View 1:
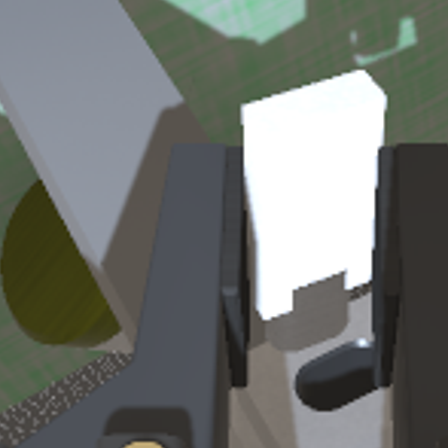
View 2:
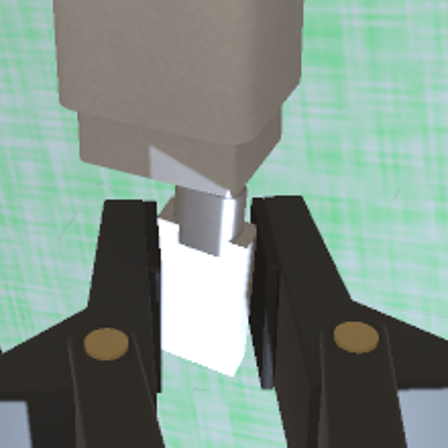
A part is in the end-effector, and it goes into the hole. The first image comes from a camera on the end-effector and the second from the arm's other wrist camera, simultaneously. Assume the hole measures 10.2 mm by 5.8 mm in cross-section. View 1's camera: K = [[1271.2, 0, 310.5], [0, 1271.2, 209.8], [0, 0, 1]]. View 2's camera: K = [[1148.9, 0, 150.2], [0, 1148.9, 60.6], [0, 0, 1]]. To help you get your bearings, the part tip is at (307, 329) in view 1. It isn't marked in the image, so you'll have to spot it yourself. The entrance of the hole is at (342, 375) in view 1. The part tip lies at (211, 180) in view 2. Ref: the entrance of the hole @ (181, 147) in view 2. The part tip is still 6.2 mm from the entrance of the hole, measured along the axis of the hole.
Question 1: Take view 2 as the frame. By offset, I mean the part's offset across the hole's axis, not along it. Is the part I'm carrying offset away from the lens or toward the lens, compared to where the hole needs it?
It's offset away from the lens.
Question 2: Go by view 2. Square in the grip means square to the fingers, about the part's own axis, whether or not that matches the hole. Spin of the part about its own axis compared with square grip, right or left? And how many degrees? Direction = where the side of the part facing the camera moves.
left, 28°
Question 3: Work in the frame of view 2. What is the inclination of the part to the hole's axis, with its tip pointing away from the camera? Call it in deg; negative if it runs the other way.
-9
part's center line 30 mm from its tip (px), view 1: (314, 110)
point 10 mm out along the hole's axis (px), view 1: (342, 327)
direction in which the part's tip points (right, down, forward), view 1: [-0.02, 0.72, 0.69]
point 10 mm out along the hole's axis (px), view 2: (182, 217)
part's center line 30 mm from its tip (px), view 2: (198, 344)
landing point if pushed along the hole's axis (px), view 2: (211, 137)
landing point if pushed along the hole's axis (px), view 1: (308, 358)
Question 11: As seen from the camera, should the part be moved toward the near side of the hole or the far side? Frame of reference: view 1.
near
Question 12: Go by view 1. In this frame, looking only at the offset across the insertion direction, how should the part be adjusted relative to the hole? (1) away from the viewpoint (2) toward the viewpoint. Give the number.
2
